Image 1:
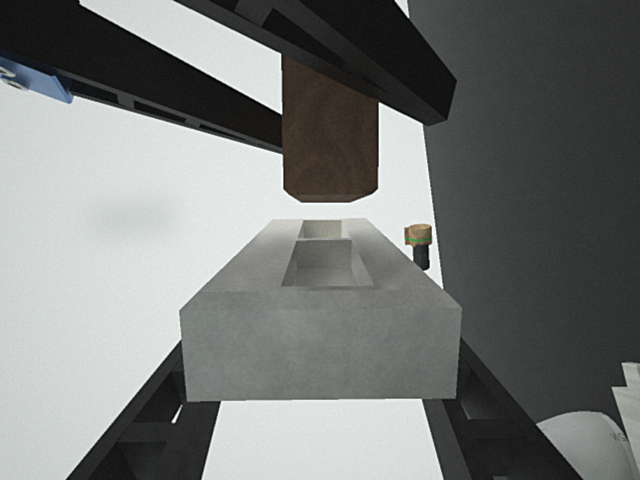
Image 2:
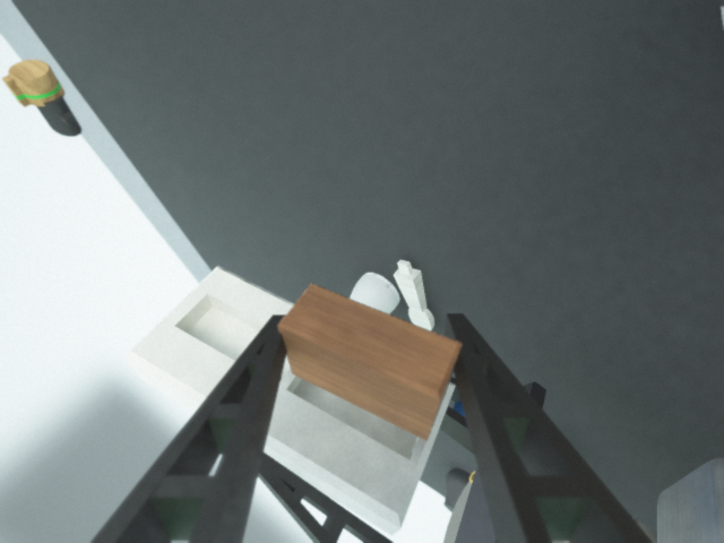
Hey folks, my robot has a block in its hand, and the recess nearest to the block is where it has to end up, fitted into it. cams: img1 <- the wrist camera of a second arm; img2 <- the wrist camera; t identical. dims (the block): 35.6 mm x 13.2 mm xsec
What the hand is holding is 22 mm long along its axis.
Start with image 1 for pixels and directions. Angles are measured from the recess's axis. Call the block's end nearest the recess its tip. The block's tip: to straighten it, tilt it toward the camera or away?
Away, by 7°.

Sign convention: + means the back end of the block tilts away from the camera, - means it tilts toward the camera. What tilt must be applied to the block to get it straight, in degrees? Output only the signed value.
-7

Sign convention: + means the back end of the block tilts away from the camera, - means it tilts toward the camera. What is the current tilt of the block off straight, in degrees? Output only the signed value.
+7

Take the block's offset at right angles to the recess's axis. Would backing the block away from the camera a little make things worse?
No

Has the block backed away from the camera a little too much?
No

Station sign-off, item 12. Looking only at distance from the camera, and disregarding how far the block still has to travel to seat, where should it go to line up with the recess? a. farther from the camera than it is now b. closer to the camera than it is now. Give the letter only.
a
